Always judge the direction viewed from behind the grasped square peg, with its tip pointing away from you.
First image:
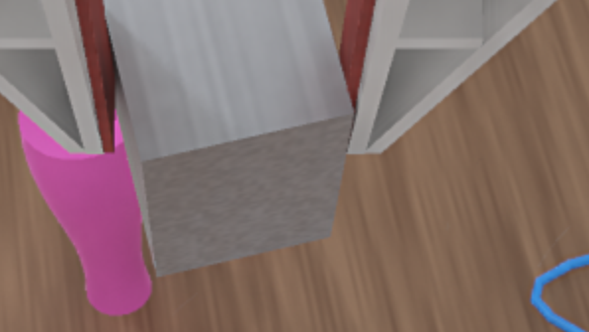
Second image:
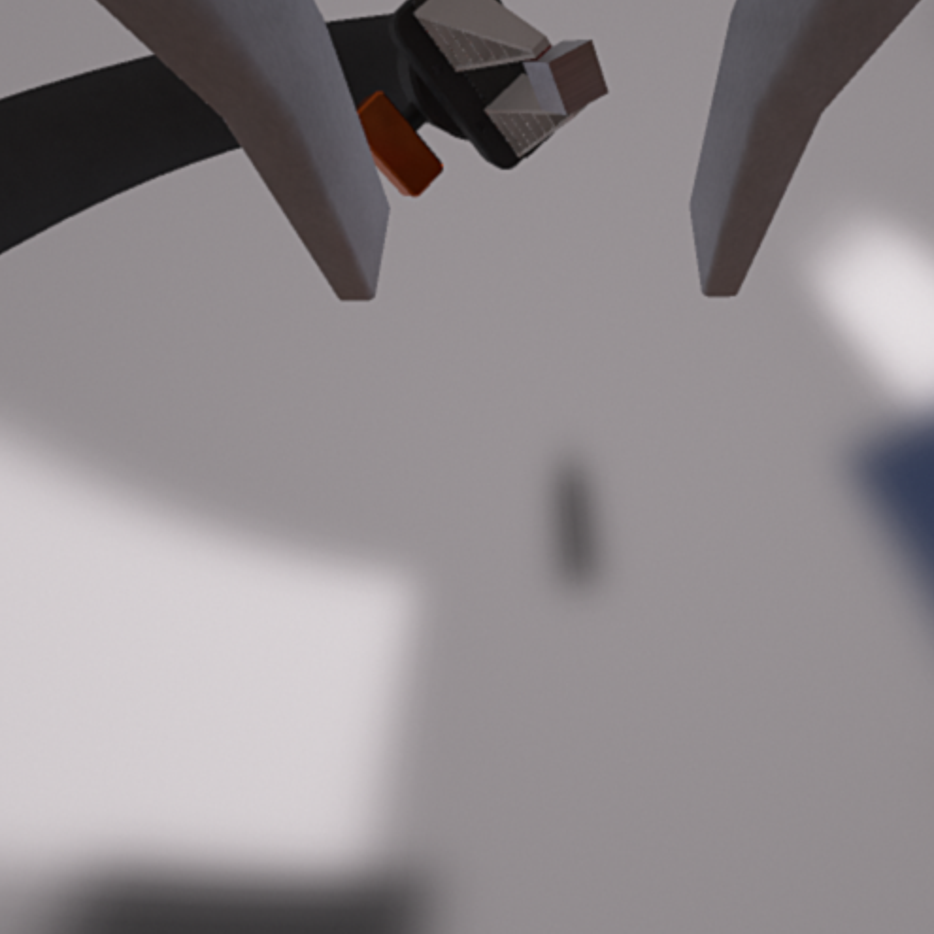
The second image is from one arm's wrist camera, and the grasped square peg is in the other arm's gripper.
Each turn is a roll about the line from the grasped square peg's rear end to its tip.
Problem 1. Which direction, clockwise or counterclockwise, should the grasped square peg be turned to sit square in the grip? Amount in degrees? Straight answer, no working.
14° clockwise
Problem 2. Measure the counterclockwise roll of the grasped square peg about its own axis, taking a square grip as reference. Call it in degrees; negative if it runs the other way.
14
